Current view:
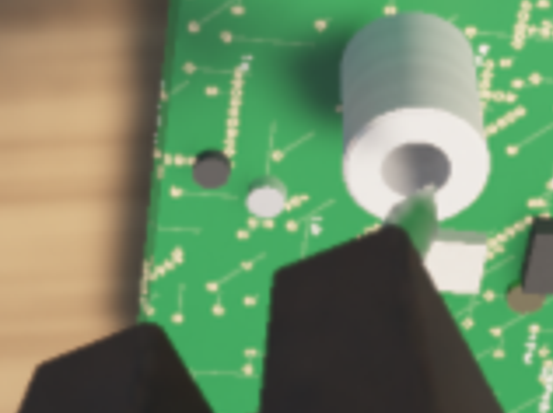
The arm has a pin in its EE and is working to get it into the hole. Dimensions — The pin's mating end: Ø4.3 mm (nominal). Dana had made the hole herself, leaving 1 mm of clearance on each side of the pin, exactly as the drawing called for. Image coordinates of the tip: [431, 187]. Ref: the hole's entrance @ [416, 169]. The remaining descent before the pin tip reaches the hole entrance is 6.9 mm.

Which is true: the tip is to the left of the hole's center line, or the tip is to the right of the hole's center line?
right
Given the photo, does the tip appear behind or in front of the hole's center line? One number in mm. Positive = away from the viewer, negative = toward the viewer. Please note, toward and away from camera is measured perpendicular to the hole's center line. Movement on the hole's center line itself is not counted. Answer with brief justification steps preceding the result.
Tip at [431, 187], hole at [416, 169]
Gap along the axis ≈ 6.9 mm
Pushed straight in, it lands at [426, 132]
Its miss has a component of 36.1 px toward the viewer
Scale that way ≈ 9.18 px/mm
Offset = 36.1 / 9.18 = 3.9 mm
Answer: -3.9
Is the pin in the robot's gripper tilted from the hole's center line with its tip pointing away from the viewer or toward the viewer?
away
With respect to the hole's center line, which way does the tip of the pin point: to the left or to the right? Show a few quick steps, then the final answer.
Tip at [431, 187]
10 mm back along its center line: [400, 247]
If it were straight, that would be at [439, 276]
The difference has a component of 36.2 px to the left
At about 13.08 px/mm, that's 36.2 / 13.08 = 2.8 mm
Its rear end leans asin(2.8 / 10) = 16° that way, so its tip points to the right
Answer: right
